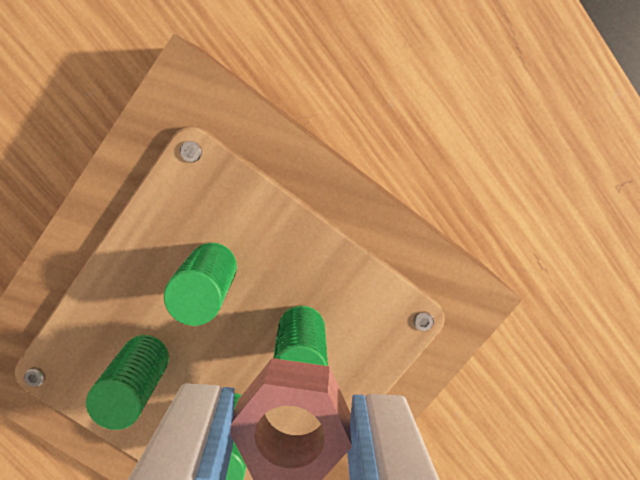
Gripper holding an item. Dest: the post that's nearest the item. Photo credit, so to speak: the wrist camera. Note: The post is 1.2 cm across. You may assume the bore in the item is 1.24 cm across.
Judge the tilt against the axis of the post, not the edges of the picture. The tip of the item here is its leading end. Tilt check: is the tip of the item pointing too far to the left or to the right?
right

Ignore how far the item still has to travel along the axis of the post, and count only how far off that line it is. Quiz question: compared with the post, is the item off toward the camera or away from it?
Away from it
